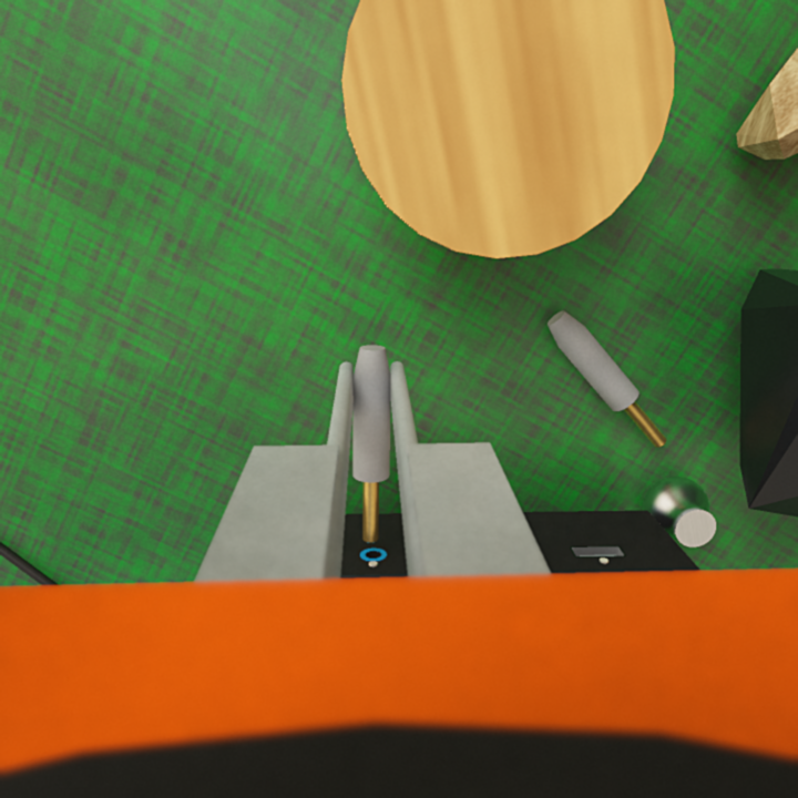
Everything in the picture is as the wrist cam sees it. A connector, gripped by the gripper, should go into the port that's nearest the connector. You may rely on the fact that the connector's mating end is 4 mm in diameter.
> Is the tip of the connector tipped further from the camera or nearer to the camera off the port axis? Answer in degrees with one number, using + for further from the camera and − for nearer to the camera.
0.9
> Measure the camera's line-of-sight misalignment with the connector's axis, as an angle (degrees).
61.3
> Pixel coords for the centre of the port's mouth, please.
(373, 554)
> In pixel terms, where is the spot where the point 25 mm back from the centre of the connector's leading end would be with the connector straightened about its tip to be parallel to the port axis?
(369, 448)
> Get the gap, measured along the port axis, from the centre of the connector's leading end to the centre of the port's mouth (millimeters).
3.5
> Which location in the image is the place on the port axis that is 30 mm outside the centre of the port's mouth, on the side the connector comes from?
(372, 443)
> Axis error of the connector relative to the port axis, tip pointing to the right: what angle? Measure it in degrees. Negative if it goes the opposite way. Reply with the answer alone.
-1.2
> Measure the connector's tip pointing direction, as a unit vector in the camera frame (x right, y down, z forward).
[-0.02, 0.95, 0.30]
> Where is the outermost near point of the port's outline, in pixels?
(373, 558)
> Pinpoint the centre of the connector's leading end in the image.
(370, 540)
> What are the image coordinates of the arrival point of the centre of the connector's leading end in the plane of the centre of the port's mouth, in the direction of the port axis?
(370, 552)
